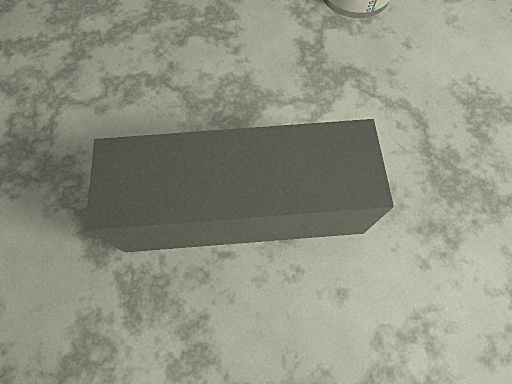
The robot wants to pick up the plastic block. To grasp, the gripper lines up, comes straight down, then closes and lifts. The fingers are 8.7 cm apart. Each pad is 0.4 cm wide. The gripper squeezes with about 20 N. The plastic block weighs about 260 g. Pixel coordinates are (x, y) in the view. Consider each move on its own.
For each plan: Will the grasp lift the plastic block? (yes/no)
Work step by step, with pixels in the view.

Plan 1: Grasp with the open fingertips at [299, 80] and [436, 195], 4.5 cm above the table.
Way in: clear.
The fingers overlap it by 0.3 cm from their tips.
They meet a corner or a slope.
That's too steep for friction to hold.
Answer: no

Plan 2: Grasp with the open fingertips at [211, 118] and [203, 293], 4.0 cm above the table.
Way in: clear.
The fingers overlap it by 0.8 cm from their tips.
Width at the pads: 4.5 cm
Once gripped, the pads press on it about 5° from head-on.
Weight: about 260 g
Center of mass: [240, 190], 1.5 cm horizontally from the middle of where it's gripped
The pads can hold that.
Answer: yes

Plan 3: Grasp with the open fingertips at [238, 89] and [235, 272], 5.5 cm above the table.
Way in: clear.
Between the pads: nothing. They close 0.7 cm short of it.
Answer: no

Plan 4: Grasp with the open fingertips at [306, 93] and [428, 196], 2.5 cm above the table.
Way in: clear.
The fingers overlap it by 2.3 cm from their tips.
They only catch its edge, so the first finger pushes it aside.
Answer: no

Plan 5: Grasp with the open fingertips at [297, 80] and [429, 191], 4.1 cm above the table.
Way in: clear.
The fingers overlap it by 0.7 cm from their tips.
They meet a corner or a slope.
That's too steep for friction to hold.
Answer: no

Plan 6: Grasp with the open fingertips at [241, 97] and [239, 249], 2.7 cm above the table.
Way in: clear.
The fingers overlap it by 2.1 cm from their tips.
Width at the pads: 4.5 cm
Once gripped, the pads press on it head-on.
Weight: about 260 g
Center of mass: [240, 190], 0.2 cm horizontally from the middle of where it's gripped
The pads can hold that.
Answer: yes
